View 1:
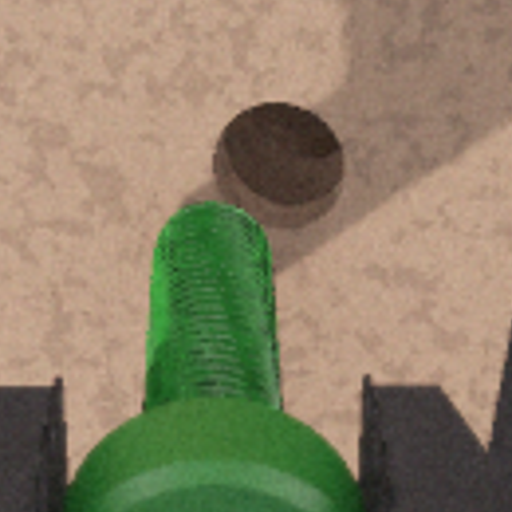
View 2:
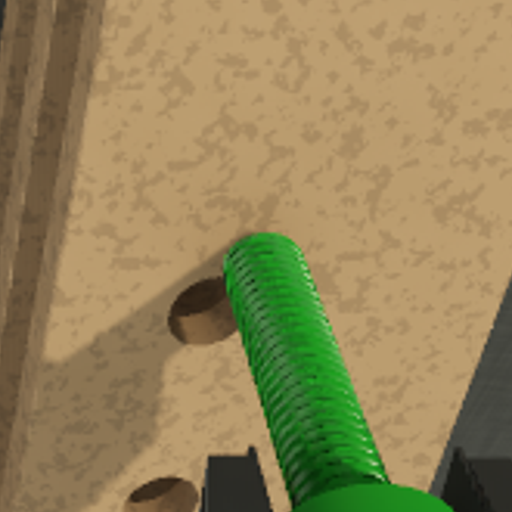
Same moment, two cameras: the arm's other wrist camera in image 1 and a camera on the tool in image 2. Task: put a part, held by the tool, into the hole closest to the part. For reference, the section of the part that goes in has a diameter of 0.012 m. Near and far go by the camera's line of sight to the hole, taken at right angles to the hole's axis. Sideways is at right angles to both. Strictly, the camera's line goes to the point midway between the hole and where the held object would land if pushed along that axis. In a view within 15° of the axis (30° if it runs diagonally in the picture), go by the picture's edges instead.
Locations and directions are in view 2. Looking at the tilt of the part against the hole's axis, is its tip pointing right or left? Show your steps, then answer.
Tip at (262,263)
30 mm back along its center line: (312,412)
If it were straight, that would be at (355,409)
The difference has a component of 38.7 px left
At about 8.07 px/mm, that's 38.7 / 8.07 = 4.8 mm
Its rear end leans asin(4.8 / 30) = 9° that way, so its tip points right
=> right
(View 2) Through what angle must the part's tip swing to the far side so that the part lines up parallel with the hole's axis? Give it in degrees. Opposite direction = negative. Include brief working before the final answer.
If it were straight, the part would be seen about 45° from end-on
It's seen about 40° from end-on
Its rear end leans 45 - 40 = 5° to the near side, so its tip points to the far side
=> -5
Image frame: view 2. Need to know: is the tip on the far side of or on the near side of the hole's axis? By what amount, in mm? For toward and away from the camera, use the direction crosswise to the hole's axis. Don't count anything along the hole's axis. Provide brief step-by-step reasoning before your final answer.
View 2: tip at (262,263), hole at (210,312)
View 1: tip at (212,255), hole at (278,167)
Let g be the gap along the axis, d the offset away from view 2's camera, and s the offset to the right in view 2
s ≈ 10.1 mm
In view 2 it looks -2.6 mm out along the axis: 0.71 g + 0.7 d - 0.02 s = -2.6
In view 1 it looks 10.4 mm out along the axis: 0.38 g - 0.57 d + 0.73 s = 10.4
Solving: g = 1.1 mm, d = -4.6 mm
=> near side, 4.6 mm
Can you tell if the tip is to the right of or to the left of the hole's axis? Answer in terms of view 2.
right
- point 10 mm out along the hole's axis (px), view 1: (262,206)
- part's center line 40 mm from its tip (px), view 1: (213,452)
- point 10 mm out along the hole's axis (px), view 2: (235,357)
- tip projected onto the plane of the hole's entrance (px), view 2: (259,258)
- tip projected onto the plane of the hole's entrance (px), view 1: (214,250)
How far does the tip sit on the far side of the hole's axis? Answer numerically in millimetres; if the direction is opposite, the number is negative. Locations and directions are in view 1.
10.8
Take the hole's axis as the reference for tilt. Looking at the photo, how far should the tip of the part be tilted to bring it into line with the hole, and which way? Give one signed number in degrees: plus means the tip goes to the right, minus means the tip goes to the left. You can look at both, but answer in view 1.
10°
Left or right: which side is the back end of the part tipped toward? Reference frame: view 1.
Right
